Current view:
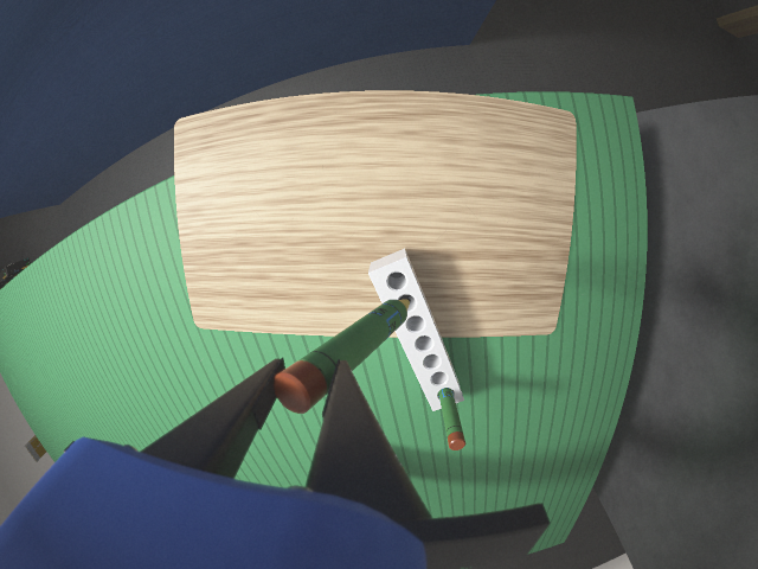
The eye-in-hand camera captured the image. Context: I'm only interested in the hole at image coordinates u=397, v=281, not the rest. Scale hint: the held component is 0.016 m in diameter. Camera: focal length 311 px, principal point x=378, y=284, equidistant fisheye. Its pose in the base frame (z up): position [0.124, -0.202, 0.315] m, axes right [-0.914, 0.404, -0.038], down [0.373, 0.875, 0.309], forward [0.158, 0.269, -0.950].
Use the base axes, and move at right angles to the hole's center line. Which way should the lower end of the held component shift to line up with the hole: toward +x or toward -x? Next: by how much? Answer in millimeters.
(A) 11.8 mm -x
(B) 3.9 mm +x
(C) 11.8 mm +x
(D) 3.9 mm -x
C
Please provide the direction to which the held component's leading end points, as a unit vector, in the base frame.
[-0.33, 0.21, -0.92]
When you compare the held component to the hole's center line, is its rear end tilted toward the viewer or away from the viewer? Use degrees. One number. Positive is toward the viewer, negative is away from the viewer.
6
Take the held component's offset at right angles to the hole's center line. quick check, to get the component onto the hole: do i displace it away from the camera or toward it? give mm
away from the camera, 14.3 mm
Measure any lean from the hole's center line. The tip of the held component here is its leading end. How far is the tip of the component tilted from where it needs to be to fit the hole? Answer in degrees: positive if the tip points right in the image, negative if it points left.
+22°
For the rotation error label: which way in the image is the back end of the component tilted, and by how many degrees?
Left, 22°
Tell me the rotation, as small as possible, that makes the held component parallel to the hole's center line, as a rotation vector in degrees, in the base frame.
[-12, -19, 0]
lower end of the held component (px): x=409, y=300
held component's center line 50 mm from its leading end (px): x=376, y=326
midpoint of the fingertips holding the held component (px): x=311, y=368
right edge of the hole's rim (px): x=406, y=280
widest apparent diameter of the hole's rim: 19 px
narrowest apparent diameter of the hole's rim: 18 px
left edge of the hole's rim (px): x=387, y=282
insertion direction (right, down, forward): [0.04, -0.31, 0.95]
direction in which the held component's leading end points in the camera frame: [0.42, -0.23, 0.88]
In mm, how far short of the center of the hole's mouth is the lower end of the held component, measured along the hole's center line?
Hard to tell from this far: roughly 82 to 112 mm. A closer look would settle it.
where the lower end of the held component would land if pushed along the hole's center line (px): x=404, y=265
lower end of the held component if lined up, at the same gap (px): x=399, y=321
